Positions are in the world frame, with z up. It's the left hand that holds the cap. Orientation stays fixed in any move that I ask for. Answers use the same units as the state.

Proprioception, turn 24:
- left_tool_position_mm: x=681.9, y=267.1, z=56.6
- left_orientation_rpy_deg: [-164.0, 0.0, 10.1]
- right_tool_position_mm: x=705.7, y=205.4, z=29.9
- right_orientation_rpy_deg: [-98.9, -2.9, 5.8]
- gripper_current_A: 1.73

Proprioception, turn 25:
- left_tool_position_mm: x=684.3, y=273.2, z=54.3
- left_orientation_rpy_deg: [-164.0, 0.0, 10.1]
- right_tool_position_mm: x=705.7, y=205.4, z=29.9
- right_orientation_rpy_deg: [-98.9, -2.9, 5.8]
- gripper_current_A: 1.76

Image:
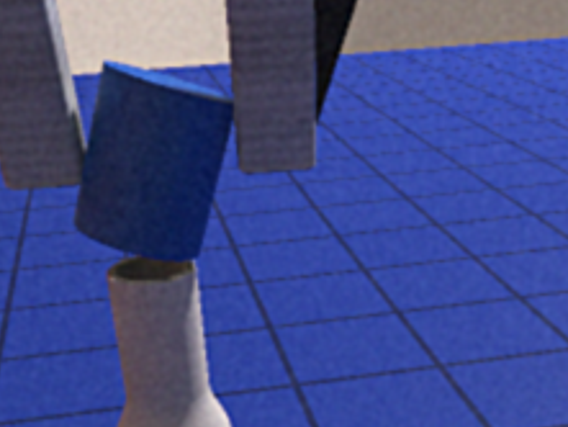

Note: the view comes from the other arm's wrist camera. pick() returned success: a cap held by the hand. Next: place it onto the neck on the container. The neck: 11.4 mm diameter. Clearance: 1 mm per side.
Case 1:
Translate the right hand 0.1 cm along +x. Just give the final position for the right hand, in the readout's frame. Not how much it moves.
x=706.7, y=205.4, z=29.9

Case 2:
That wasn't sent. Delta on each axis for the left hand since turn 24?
x=2.4, y=6.1, z=-2.3
